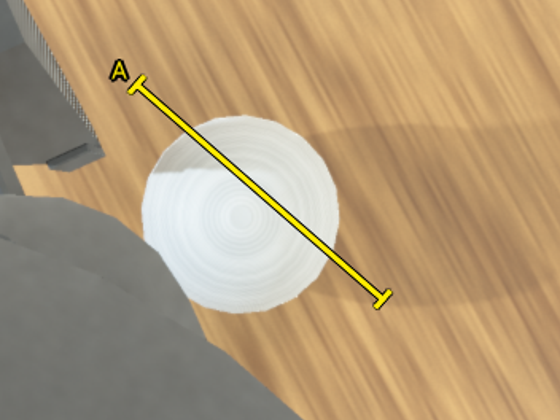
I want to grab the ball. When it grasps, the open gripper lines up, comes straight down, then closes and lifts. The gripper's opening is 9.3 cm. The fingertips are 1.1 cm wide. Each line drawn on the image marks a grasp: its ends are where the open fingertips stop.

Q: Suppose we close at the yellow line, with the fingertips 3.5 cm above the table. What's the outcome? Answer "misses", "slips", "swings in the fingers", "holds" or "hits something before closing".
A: holds
